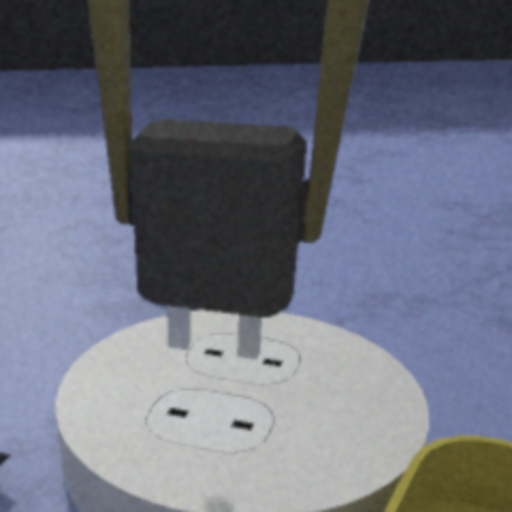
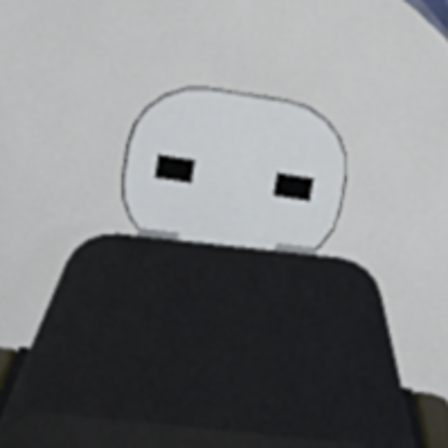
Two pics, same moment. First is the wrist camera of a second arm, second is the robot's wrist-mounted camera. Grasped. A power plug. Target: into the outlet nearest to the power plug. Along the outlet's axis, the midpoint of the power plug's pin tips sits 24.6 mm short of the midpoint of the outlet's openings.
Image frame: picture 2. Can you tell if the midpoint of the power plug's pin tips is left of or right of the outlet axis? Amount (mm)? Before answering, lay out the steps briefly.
Tip at (226, 248), outlet at (234, 178)
Gap along the axis ≈ 24.6 mm
Pushed straight in, it lands at (233, 184)
Its miss has a component of 0.5 px left
Scale that way ≈ 5.45 px/mm
Offset = 0.5 / 5.45 = 0.1 mm
=> left, 0.1 mm
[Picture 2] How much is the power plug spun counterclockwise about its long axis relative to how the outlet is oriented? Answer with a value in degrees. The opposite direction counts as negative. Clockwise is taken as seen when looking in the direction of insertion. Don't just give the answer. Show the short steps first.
Across its tip, its midline runs from (138, 238) to (313, 257)
Matched to the outlet, that would run from (138, 235) to (313, 261)
So it's rolled about 2° counterclockwise
=> 2
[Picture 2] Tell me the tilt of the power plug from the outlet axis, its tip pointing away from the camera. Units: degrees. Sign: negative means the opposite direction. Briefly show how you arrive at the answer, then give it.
If it were straight, the power plug would be seen about 27° from end-on
It's seen about 25° from end-on
Its back end leans 27 - 25 = 2° closer to the camera, so its tip points farther from the camera
=> 2
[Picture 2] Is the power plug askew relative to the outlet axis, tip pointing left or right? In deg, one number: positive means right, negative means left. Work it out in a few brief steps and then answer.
Tip at (226, 248)
30 mm back along its center line: (217, 348)
If it were straight, that would be at (215, 355)
The difference has a component of 1.6 px right
At about 7.57 px/mm, that's 1.6 / 7.57 = 0.2 mm
Its back end leans asin(0.2 / 30) = 0° that way
=> 0
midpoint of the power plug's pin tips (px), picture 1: (213, 351)
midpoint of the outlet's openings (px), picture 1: (209, 418)
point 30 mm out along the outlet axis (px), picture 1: (212, 337)
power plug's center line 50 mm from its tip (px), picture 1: (216, 191)
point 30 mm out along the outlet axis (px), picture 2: (226, 256)
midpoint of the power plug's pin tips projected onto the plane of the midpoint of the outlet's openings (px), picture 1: (211, 416)
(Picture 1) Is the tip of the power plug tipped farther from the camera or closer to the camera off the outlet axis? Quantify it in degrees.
farther, 2°
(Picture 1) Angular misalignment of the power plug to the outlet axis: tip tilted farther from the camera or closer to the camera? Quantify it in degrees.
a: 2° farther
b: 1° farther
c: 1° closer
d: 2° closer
a
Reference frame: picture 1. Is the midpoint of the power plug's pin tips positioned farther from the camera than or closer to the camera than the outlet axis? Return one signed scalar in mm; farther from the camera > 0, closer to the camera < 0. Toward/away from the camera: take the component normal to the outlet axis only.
1.3
